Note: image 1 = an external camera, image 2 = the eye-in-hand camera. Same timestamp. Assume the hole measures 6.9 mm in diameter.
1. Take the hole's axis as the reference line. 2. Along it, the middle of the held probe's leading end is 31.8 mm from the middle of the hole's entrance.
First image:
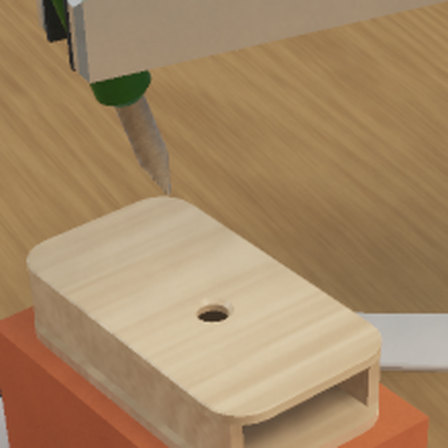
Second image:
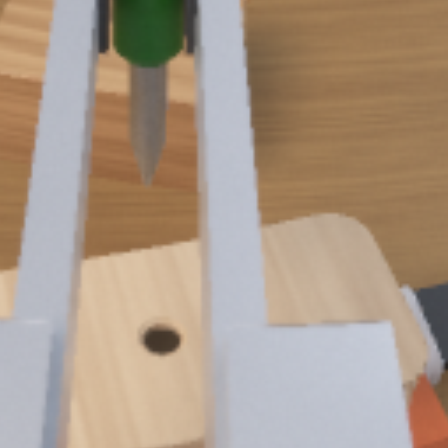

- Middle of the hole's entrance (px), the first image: [212, 309]
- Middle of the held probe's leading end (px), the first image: [169, 193]
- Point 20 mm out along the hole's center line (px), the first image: [209, 226]
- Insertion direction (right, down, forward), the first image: [0.02, 0.73, 0.68]
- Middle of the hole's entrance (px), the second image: [162, 336]
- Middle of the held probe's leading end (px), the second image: [147, 186]
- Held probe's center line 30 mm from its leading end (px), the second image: [148, 20]
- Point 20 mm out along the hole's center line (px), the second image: [165, 273]
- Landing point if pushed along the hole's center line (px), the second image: [144, 294]
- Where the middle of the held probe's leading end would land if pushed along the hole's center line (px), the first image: [176, 329]
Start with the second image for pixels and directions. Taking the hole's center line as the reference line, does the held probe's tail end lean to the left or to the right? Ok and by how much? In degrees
Left, 1.3°
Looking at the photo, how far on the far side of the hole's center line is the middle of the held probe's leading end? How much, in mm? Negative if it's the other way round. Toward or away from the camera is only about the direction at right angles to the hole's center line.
9.4
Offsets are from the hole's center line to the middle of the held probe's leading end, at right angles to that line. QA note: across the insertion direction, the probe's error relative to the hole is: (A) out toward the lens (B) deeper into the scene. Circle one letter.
B
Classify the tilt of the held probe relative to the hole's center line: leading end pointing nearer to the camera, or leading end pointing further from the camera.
Nearer
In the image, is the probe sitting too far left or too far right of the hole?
Left
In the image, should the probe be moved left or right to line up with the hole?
Right
